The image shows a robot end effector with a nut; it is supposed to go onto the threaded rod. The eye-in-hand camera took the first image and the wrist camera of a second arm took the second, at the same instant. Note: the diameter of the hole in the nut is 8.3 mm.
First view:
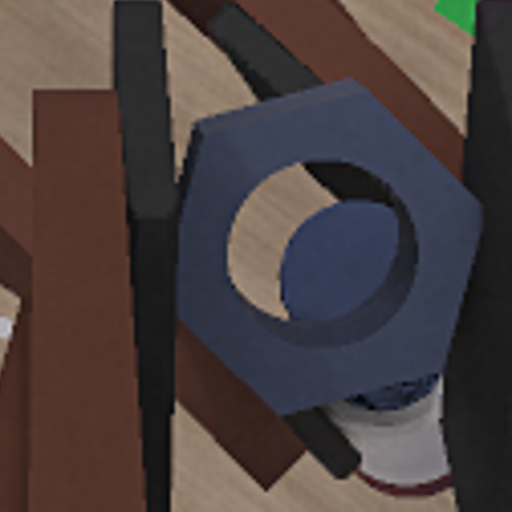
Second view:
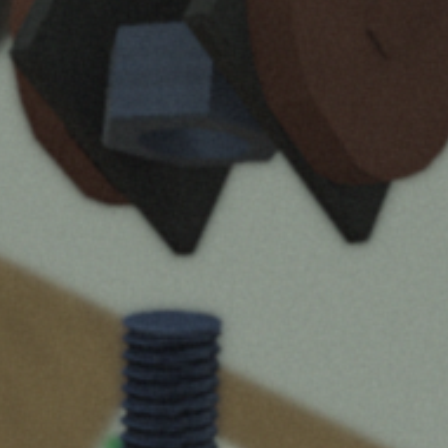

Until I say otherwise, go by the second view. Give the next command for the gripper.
Tilt the nut's back end 4 degrees to the left and 20 degrees nearer to the camera, pivoting on its leading end. Move the nut 1.2 mm to the left and 0.9 mm further from the camera. Then push it straight on.
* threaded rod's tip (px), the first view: (355, 275)
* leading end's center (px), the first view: (308, 232)
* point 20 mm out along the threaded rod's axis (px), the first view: (329, 203)
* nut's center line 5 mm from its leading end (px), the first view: (319, 248)
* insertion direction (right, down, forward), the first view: [0.16, 0.22, 0.96]
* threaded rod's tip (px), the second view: (172, 318)
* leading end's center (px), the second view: (193, 143)
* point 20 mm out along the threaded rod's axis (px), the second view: (180, 44)
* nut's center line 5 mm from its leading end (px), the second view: (199, 76)
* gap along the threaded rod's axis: 13.0 mm
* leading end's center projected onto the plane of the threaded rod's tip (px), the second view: (187, 320)
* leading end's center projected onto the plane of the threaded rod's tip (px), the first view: (327, 276)
